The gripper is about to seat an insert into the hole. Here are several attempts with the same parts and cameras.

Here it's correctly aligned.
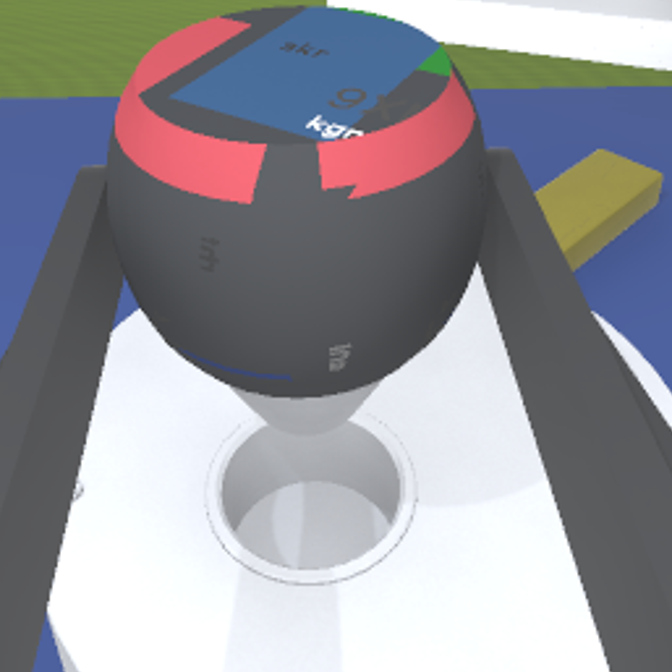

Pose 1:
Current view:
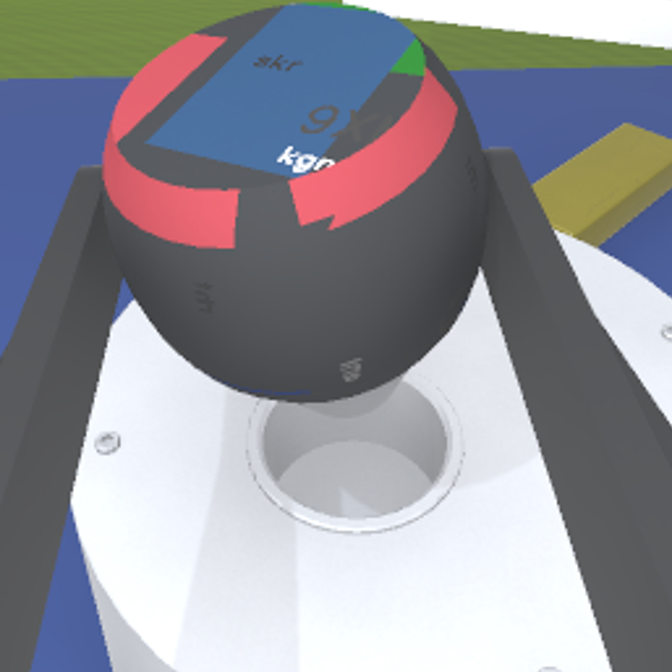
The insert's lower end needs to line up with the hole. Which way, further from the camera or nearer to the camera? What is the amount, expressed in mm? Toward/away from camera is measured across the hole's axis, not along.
2.9 mm nearer

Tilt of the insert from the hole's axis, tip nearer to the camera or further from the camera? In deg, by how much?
7° further

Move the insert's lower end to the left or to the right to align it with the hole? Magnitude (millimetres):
1.0 mm right
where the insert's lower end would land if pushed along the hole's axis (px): x=348, y=420
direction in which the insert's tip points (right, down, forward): [0.20, 0.79, 0.58]

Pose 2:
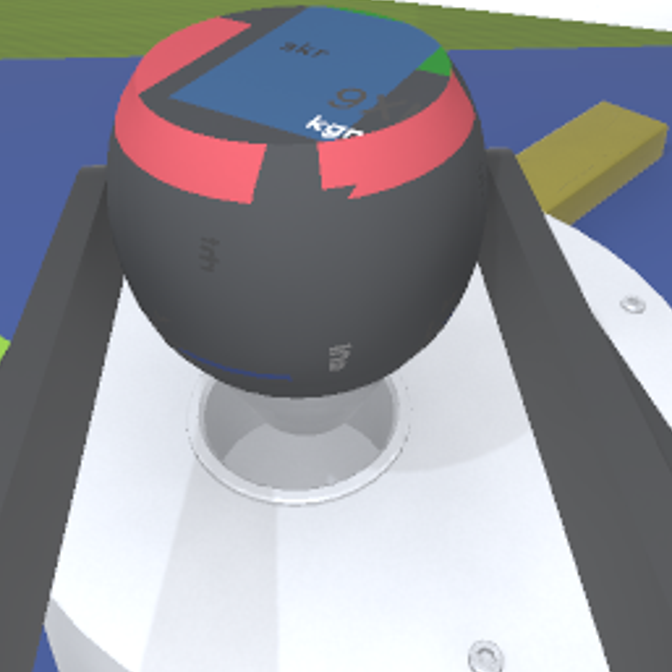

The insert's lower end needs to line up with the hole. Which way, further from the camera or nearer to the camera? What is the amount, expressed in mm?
0.8 mm further

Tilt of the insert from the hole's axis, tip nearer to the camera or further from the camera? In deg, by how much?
0°

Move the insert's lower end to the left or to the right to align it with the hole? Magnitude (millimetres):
1.6 mm left
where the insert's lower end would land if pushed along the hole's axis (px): x=307, y=406
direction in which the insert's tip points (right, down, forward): [0.03, 0.87, 0.49]

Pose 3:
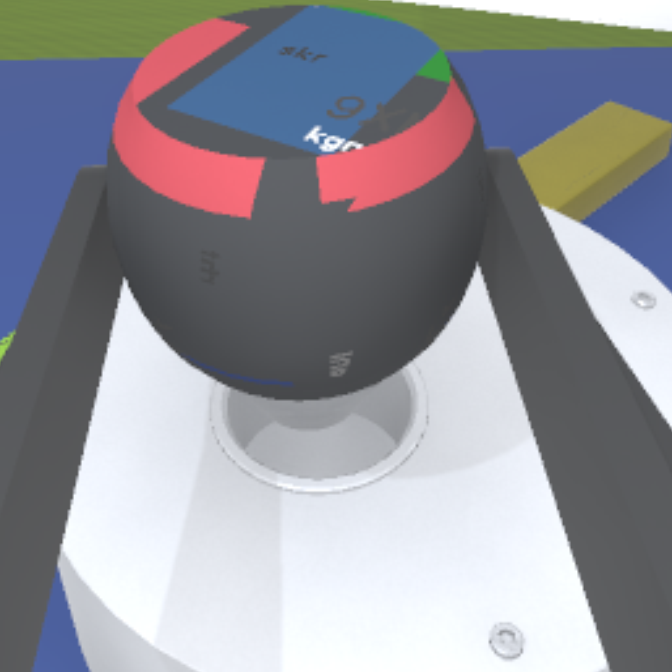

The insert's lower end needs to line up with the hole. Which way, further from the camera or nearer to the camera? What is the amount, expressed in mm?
2.6 mm further

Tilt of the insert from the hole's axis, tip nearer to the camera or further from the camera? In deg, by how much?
2° further

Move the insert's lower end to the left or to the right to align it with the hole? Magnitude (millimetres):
1.7 mm right
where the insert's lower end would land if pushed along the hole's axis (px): x=310, y=407
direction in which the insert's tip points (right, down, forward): [0.04, 0.85, 0.53]

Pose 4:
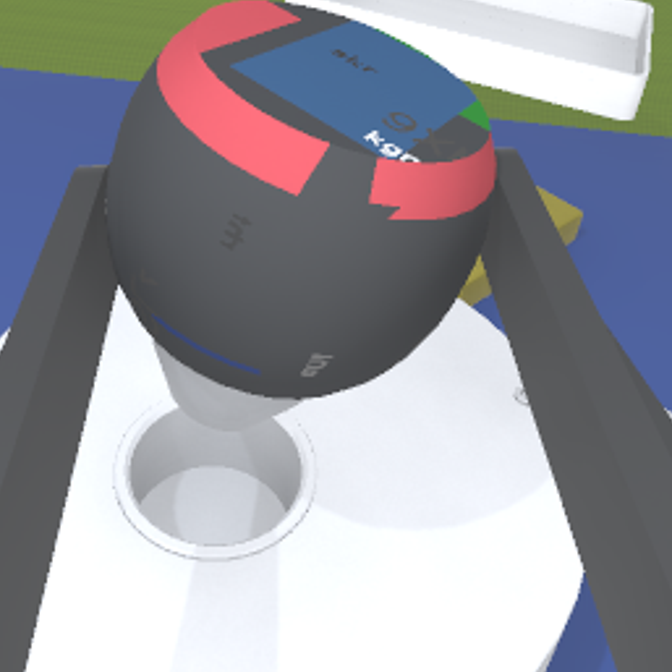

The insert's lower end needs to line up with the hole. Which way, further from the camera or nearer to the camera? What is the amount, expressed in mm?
7.4 mm further

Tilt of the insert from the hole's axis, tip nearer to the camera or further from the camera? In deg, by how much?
0°

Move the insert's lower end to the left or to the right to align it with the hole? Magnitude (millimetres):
0.3 mm right
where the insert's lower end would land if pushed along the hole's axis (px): x=212, y=494
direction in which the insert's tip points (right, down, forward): [-0.32, 0.83, 0.46]

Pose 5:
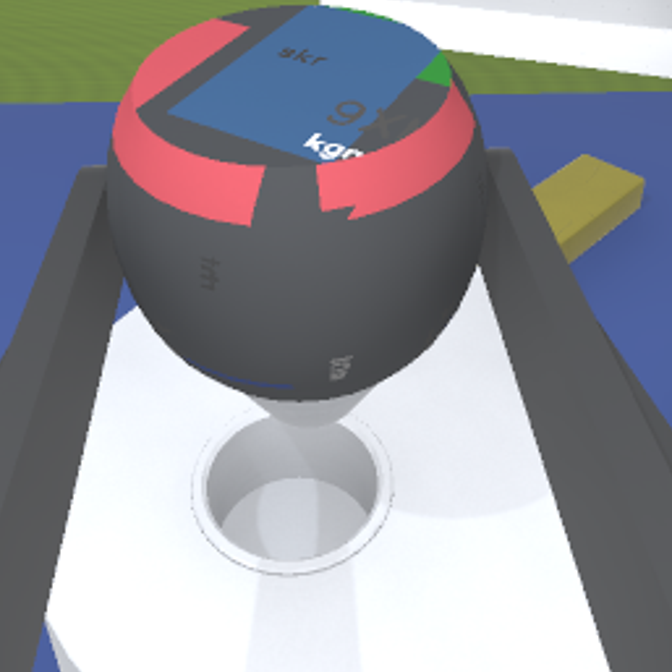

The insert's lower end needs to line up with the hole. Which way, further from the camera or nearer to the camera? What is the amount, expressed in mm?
3.0 mm further

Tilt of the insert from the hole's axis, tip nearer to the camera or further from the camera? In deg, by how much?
4° further

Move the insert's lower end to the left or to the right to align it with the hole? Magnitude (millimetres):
4.3 mm left
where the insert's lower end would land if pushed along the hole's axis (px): x=314, y=488
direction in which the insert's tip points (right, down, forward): [0.04, 0.83, 0.55]

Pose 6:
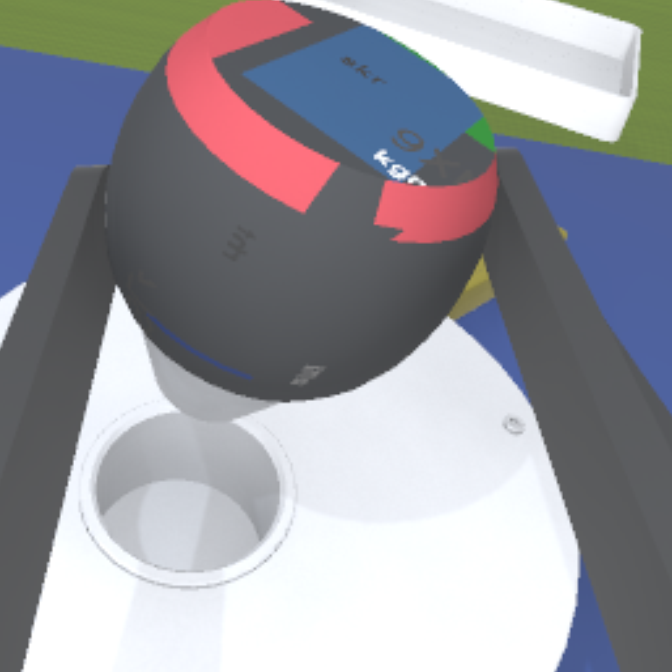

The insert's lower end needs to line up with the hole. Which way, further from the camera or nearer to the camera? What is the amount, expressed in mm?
4.2 mm nearer

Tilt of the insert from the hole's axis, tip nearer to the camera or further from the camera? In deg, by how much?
2° further
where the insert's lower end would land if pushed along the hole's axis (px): x=190, y=461
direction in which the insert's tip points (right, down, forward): [-0.38, 0.78, 0.49]
